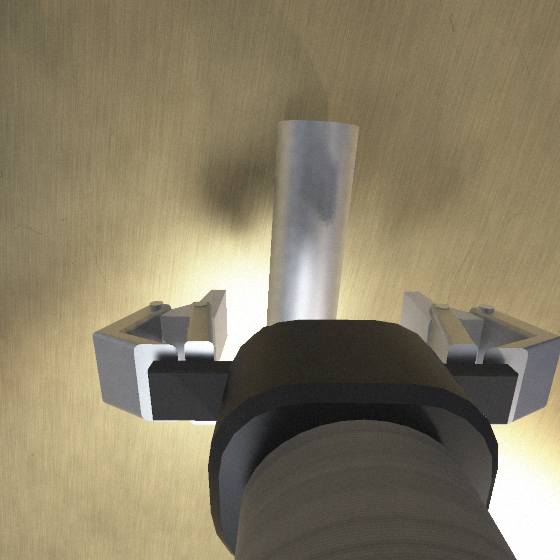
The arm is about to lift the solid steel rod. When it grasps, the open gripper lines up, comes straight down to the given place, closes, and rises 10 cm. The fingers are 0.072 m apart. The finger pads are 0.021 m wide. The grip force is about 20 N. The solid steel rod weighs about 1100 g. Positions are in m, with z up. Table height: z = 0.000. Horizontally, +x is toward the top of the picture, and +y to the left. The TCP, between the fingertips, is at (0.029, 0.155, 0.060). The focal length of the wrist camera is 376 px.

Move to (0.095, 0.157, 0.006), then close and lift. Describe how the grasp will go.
It swings in the fingers, since they grip too far from its center of mass.

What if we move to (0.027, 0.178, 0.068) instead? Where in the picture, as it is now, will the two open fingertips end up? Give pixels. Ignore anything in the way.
(167, 325) and (349, 327)

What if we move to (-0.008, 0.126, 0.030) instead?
(292, 357) and (431, 359)
